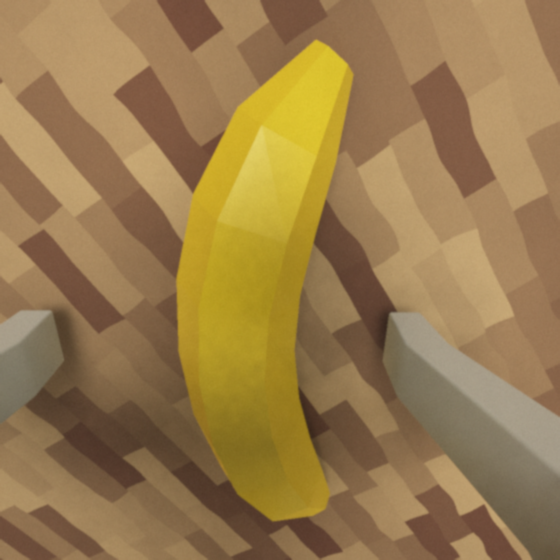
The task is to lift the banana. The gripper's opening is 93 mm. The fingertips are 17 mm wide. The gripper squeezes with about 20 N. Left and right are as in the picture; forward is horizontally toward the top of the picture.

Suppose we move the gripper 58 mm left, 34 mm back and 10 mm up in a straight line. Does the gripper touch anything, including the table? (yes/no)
yes
